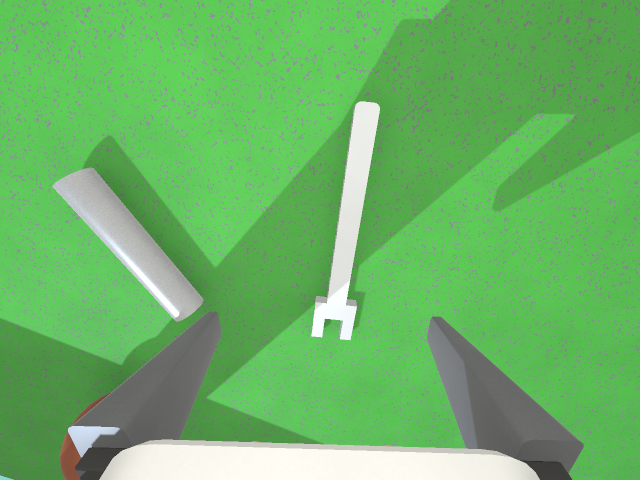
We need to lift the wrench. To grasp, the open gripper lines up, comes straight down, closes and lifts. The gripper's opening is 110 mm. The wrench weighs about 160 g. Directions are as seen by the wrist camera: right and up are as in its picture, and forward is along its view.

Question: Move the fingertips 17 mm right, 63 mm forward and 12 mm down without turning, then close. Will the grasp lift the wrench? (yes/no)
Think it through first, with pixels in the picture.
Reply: Open fingertips: (271, 314) and (418, 317)
Their height above the table: 4 mm
Way in: clear.
The fingers overlap it by 4 mm from their tips.
Width at the pads: 30 mm
Once gripped, the pads press on it head-on.
Weight: about 160 g
Center of mass: (344, 248), 56 mm horizontally from the middle of where it's gripped
The pads can hold that.
Answer: yes

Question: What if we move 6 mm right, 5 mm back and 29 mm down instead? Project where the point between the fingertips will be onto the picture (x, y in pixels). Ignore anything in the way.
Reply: (334, 385)

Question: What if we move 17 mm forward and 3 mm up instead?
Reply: (323, 311)

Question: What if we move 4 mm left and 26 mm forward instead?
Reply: (316, 313)

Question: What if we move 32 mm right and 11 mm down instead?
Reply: (385, 347)

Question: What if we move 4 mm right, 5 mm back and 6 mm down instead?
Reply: (332, 340)

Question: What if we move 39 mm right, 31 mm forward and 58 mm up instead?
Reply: (384, 218)
